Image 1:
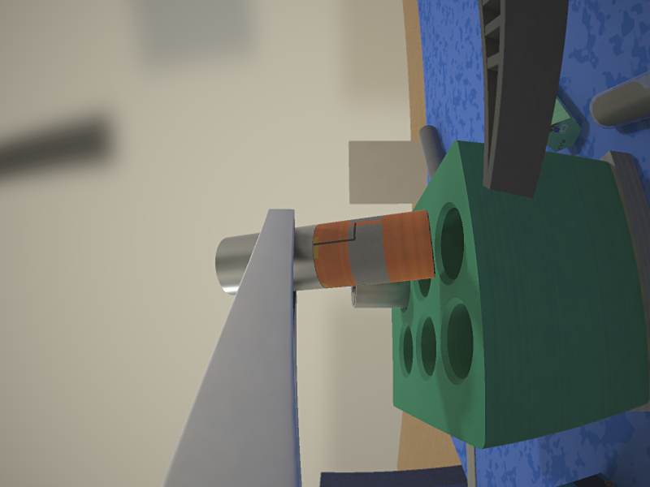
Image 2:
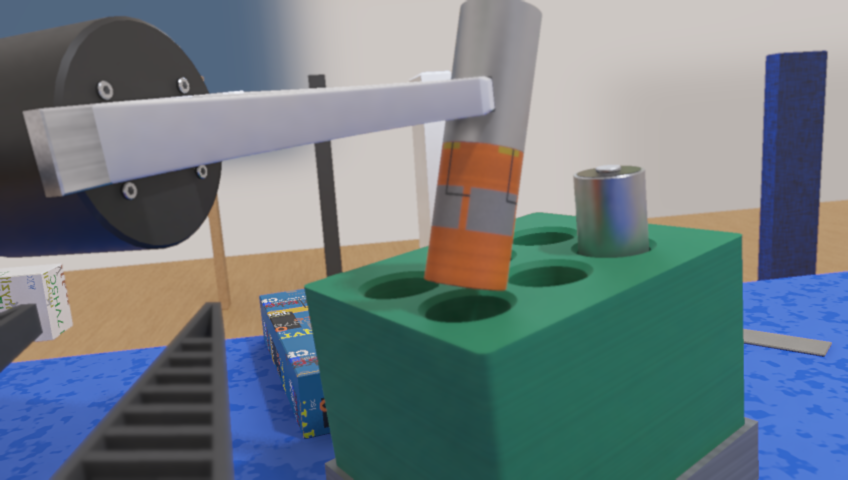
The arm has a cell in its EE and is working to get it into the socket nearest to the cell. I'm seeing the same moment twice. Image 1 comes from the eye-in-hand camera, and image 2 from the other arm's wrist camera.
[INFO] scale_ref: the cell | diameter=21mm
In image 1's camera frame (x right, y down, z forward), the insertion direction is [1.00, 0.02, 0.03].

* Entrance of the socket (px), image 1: (447, 243)
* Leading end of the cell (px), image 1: (432, 243)
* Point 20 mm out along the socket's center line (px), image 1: (384, 242)
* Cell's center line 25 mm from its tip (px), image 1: (353, 252)
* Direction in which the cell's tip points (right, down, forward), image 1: [0.95, -0.12, -0.28]
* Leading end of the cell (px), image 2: (465, 284)
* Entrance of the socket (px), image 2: (467, 303)
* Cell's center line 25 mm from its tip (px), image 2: (477, 187)
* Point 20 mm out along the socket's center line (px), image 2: (458, 228)
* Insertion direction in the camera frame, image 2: [0.13, 0.96, 0.23]
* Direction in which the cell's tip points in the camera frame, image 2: [-0.13, 0.99, 0.01]
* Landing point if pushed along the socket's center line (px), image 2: (467, 303)
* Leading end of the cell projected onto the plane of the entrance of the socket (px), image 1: (447, 243)
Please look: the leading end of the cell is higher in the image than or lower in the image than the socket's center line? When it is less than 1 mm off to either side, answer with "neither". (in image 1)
neither
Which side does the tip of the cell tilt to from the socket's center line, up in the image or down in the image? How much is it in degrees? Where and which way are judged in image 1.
8 degrees up
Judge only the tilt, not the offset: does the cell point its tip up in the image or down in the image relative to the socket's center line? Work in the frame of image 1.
Up
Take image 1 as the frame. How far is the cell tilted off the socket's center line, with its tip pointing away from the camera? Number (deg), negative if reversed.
-18
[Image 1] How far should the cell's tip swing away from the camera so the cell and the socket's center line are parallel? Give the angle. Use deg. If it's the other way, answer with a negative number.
18
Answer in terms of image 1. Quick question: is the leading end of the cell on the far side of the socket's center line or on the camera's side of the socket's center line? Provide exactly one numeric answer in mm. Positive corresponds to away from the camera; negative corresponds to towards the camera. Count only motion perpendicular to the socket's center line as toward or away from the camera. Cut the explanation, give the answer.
0
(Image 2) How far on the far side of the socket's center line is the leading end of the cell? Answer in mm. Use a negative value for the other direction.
0
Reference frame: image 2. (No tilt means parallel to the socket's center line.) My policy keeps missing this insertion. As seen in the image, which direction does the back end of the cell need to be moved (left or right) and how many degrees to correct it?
Left, 14 degrees
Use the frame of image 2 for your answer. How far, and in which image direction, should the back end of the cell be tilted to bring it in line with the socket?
14° to the left
